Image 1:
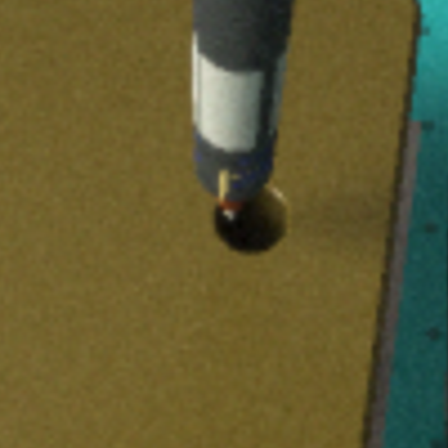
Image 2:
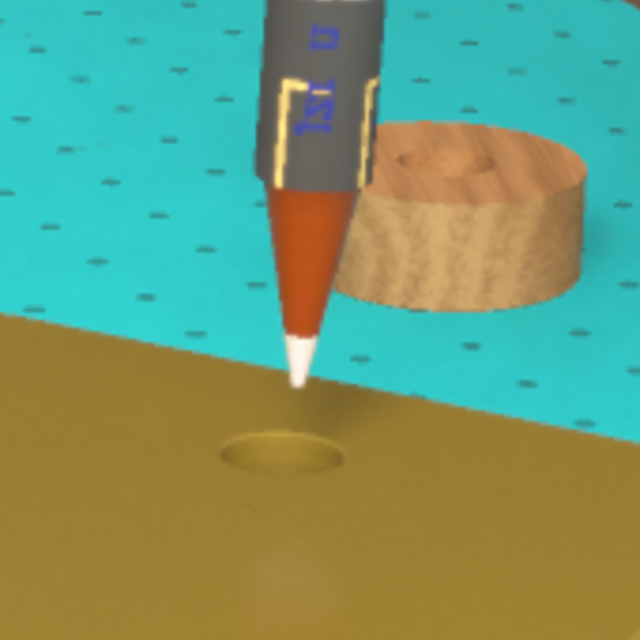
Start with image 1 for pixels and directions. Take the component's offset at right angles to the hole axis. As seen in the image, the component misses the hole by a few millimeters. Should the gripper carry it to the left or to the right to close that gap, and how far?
To the right, 3.0 mm

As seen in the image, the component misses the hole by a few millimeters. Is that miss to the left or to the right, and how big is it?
To the left, 3.0 mm

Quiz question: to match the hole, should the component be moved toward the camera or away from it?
Away from it
